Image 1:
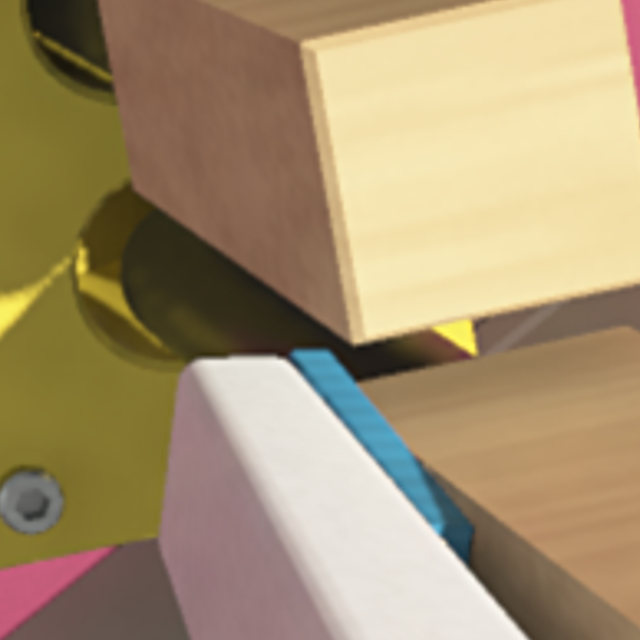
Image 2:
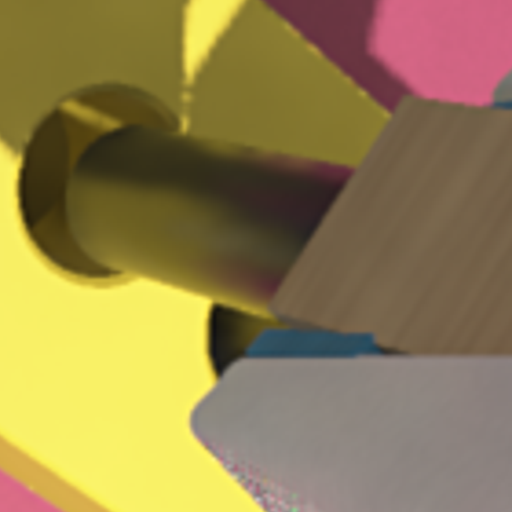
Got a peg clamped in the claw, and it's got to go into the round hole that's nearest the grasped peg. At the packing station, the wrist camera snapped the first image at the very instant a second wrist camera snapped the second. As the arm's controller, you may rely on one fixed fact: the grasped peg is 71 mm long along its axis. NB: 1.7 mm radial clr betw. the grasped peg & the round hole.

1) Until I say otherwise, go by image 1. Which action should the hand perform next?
It's lined up and straight, so slide it straight in.
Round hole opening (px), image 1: (180,268)
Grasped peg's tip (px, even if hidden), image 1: (195,268)
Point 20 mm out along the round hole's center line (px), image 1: (302,361)
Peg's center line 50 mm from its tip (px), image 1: (607,577)
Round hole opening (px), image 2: (107,186)
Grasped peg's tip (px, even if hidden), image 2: (129,197)
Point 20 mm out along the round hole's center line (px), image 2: (232,217)
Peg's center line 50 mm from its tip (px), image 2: (508,294)
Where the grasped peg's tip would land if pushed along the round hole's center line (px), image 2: (114,193)
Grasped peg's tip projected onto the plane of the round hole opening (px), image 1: (180,257)
